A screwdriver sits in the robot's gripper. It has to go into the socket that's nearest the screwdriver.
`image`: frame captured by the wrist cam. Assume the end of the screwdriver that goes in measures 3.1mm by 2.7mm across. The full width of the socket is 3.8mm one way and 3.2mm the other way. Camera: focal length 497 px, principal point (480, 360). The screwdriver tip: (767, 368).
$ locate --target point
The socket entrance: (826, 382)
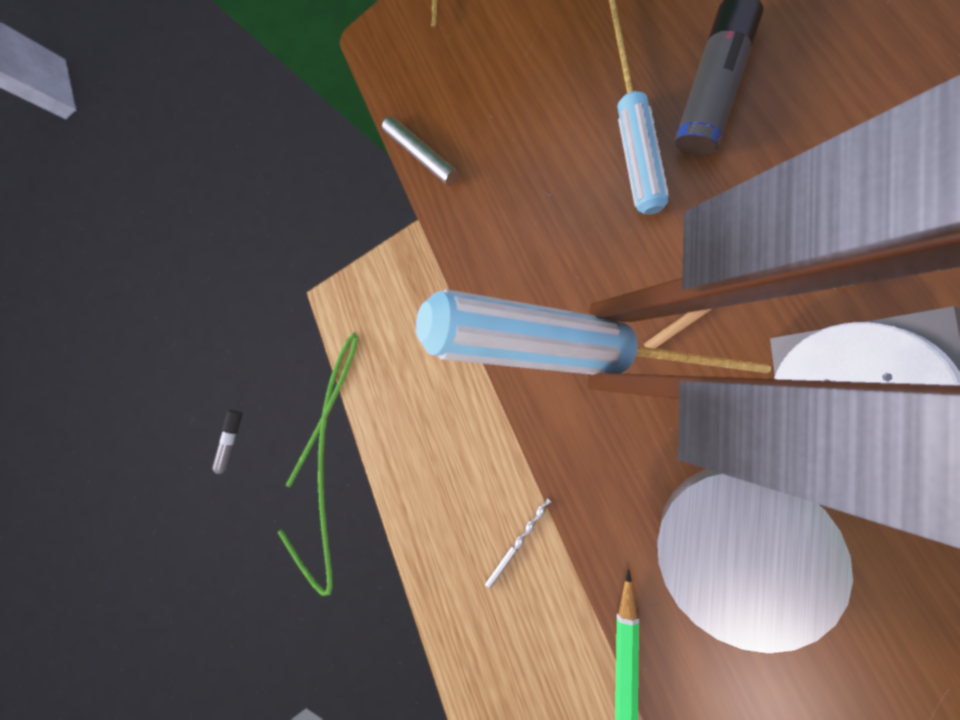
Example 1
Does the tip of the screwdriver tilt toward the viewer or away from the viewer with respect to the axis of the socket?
toward
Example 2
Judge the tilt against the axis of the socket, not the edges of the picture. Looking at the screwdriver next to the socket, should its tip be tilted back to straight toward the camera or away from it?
Its tip should be tilted back away from the camera.
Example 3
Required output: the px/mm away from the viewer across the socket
2.7
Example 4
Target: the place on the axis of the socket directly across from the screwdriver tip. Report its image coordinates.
(768, 381)
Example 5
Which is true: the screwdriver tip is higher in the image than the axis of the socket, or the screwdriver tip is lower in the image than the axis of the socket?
higher
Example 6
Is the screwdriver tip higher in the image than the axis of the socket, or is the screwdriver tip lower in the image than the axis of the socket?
higher
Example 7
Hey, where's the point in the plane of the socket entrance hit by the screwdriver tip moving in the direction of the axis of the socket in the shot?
(825, 371)
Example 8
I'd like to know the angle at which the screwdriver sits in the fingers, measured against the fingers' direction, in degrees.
72
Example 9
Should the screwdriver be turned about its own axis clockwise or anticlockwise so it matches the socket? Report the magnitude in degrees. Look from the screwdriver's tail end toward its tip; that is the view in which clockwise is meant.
Unclear from this view: probably between 13 deg clockwise and 19 deg anticlockwise. A closer look or another angle would help.
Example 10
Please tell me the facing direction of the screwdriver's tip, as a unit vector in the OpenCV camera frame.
[0.87, 0.09, 0.49]
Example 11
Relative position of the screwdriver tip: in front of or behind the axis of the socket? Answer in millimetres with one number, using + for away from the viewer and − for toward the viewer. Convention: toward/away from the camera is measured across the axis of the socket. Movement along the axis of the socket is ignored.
0.5
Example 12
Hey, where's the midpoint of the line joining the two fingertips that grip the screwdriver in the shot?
(609, 347)
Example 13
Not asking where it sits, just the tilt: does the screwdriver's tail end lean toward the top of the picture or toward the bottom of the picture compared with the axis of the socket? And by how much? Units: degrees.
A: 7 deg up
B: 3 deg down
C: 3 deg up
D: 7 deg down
C
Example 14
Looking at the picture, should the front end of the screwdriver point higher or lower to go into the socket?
higher
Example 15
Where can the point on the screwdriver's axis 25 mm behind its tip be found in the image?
(725, 363)
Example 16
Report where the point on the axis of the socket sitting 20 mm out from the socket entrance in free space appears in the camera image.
(801, 382)
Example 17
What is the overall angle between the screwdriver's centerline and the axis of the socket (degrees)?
4
